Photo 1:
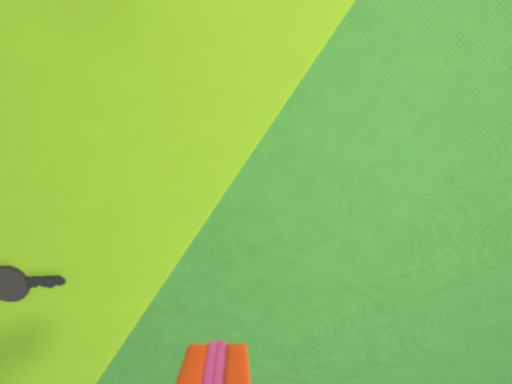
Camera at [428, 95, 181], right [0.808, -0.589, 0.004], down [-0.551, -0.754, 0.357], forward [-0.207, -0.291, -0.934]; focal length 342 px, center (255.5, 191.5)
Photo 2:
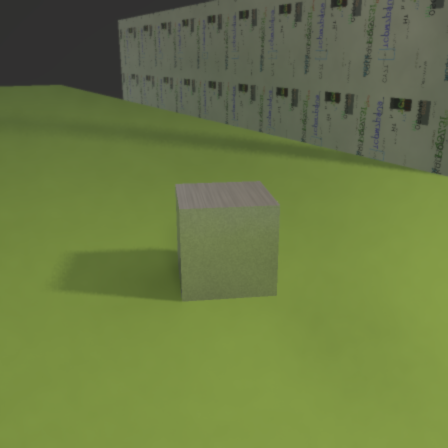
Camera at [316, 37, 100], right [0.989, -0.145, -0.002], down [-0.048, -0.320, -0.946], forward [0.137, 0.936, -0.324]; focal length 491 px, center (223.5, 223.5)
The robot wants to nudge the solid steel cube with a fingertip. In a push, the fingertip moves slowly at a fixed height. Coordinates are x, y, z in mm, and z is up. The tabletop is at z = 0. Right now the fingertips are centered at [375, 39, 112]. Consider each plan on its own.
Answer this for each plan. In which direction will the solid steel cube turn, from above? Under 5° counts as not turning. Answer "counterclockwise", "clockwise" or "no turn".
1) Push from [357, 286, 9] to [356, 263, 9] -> clockwise
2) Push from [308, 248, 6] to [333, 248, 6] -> no turn
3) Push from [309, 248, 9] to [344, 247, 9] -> no turn
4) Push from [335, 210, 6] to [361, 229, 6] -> counterclockwise
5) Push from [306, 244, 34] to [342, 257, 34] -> clockwise
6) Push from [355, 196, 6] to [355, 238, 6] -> counterclockwise
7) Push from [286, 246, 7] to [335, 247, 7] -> no turn
